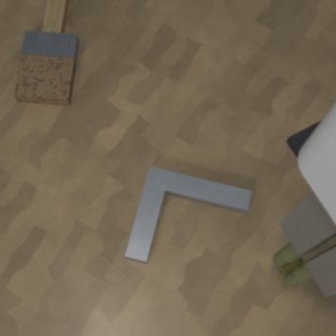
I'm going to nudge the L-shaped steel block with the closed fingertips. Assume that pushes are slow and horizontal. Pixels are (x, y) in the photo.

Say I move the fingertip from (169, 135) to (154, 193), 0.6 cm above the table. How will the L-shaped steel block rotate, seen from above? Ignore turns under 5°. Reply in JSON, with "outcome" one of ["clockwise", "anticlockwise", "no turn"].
{"outcome": "anticlockwise"}
